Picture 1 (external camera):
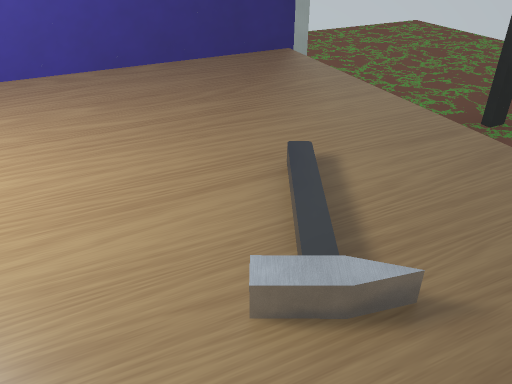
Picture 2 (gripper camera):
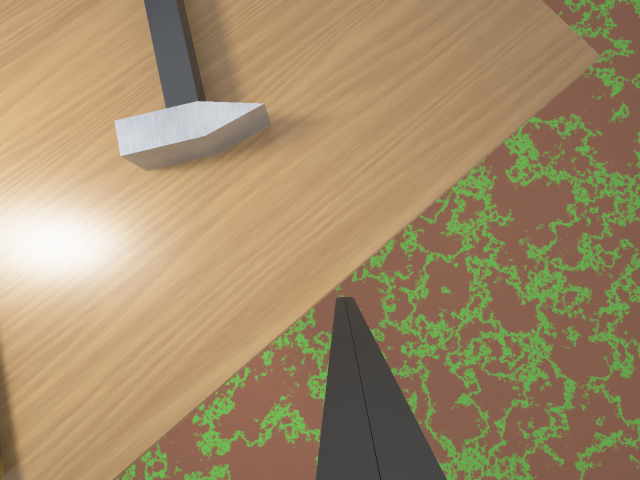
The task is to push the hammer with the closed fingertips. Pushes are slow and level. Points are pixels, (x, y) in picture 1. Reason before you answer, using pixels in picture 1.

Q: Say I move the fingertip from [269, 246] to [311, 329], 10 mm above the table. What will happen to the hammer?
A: Center of mass: [316, 274]
Looking along the push, its line passes 21 mm right of the center of mass.
Pushing on the right turns it counterclockwise.
Answer: It slides, and turns counterclockwise by about 60° (seen from above).
